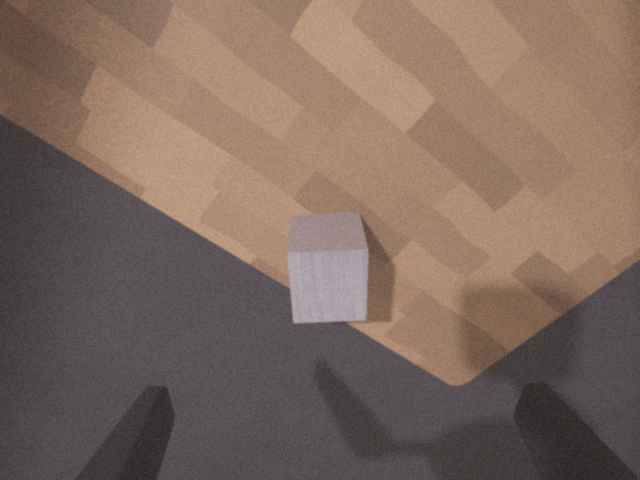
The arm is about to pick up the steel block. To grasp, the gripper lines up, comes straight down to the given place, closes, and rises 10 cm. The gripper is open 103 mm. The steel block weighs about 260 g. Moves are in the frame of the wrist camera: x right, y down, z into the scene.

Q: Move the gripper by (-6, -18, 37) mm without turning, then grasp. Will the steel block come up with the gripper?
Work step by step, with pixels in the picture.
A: Open fingertips: (191, 316) and (455, 315)
Their height above the table: 39 mm
Way in: clear.
Between the pads: nothing. They close 8 mm short of it.
Answer: No
